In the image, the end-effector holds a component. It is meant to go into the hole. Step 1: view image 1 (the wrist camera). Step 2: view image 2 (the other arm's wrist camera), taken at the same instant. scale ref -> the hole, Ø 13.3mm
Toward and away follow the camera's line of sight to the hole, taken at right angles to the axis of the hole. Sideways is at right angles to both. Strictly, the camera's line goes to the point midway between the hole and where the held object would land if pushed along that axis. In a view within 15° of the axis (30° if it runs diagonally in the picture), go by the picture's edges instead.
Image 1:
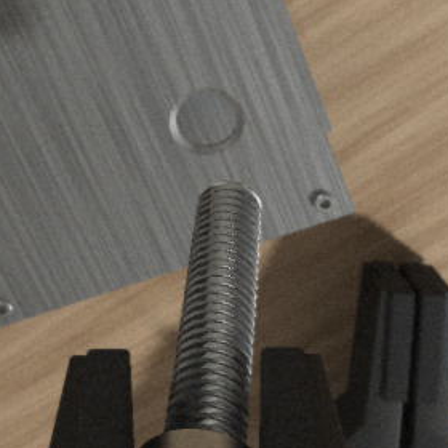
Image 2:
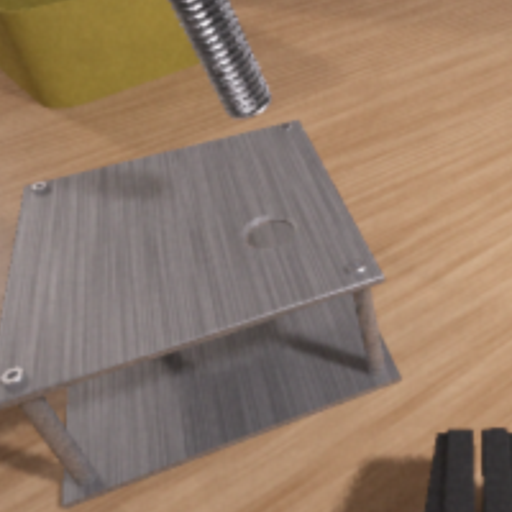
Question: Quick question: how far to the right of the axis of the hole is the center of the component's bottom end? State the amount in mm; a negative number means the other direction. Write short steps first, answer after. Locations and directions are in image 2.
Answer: Tip at x=249, y=105, hole at x=269, y=230
Gap along the axis ≈ 37.0 mm
Pushed straight in, it lands at x=282, y=224
Its miss has a component of 14.6 px right
Scale that way ≈ 3.71 px/mm
Offset = 14.6 / 3.71 = 3.9 mm
Final answer: 3.9

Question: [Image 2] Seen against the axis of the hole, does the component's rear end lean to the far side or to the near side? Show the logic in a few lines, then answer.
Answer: Tip at x=249, y=105
20 mm back along its center line: x=215, y=33
If it were straight, that would be at x=227, y=25
The difference has a component of 3.5 px to the near side
At about 1.48 px/mm, that's 3.5 / 1.48 = 2.4 mm
Its rear end leans asin(2.4 / 20) = 7° that way, so its tip points to the far side
Final answer: Near side
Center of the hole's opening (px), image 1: x=206, y=122
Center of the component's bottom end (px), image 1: x=229, y=204
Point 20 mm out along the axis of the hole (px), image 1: x=208, y=168
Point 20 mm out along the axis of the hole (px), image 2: x=251, y=169
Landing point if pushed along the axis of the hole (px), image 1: x=222, y=112
